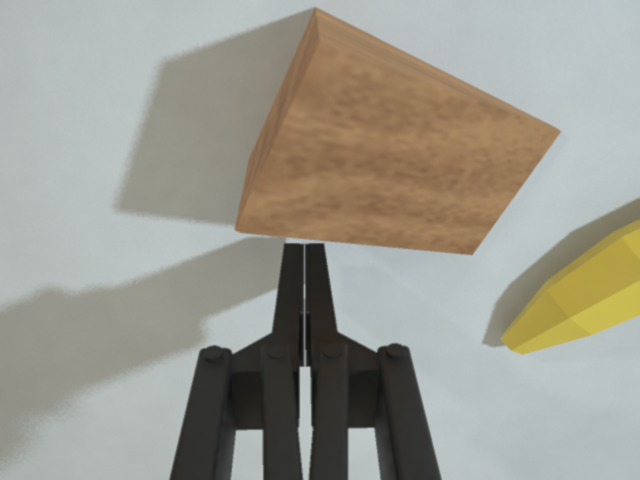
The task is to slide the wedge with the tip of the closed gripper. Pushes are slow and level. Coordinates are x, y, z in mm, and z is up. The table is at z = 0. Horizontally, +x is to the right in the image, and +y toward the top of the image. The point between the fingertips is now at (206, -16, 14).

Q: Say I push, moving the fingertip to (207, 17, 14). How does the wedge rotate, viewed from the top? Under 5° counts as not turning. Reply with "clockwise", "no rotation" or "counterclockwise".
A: clockwise

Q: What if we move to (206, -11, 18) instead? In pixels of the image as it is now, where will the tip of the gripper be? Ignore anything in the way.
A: (304, 262)

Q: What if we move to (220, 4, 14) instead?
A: (349, 214)

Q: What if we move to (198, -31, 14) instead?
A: (282, 304)

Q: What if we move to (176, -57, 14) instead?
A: (223, 361)

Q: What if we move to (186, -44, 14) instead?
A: (247, 334)

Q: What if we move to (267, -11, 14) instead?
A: (489, 251)
